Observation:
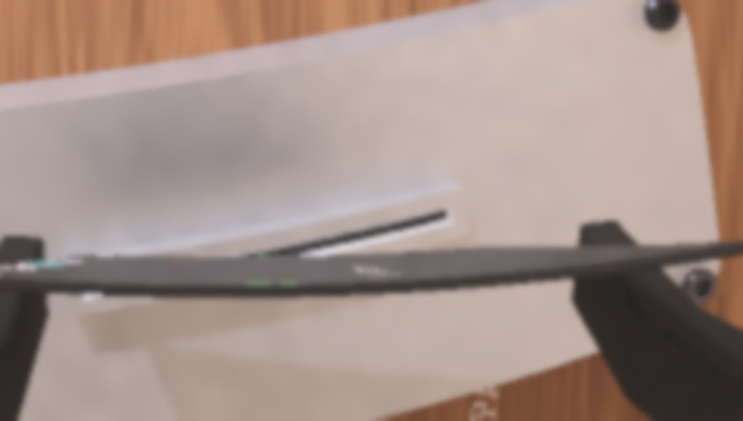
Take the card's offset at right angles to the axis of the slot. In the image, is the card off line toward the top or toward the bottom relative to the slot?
Toward the top

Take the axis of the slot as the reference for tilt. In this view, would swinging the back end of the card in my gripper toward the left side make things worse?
Yes

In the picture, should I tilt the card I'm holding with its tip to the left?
Yes

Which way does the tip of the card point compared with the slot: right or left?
Right

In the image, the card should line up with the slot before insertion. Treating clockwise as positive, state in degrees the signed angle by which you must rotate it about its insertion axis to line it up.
-10°

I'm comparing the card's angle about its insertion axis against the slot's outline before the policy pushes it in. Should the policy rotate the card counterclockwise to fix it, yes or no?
Yes.

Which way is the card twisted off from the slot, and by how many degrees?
Clockwise, 10°

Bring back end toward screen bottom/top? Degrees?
Toward screen bottom, 13°

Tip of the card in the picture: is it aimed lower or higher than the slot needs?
lower

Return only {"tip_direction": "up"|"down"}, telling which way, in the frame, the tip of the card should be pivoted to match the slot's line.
{"tip_direction": "up"}
